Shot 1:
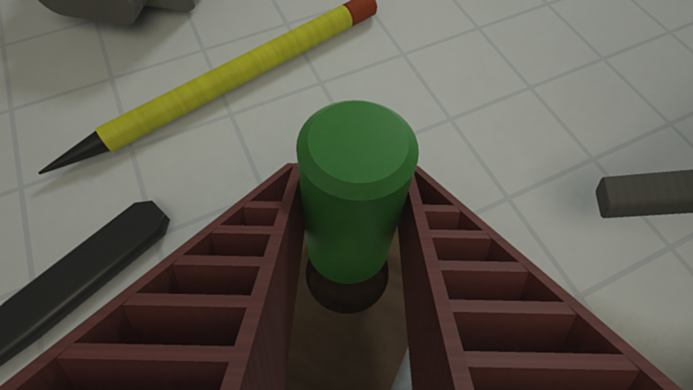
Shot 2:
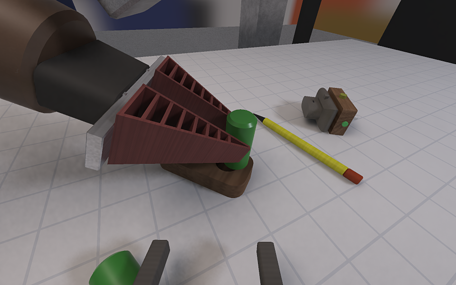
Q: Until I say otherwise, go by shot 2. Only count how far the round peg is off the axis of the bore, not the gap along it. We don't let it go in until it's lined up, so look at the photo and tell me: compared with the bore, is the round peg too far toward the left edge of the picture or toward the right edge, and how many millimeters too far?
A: Toward the right edge, 6.2 mm

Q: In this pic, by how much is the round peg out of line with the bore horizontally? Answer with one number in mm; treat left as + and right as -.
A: -6.2 mm

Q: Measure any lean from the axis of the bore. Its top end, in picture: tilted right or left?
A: right

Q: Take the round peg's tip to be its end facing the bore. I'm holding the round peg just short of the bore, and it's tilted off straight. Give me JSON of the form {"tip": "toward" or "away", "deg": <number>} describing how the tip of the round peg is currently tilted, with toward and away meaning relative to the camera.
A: {"tip": "away", "deg": 2}
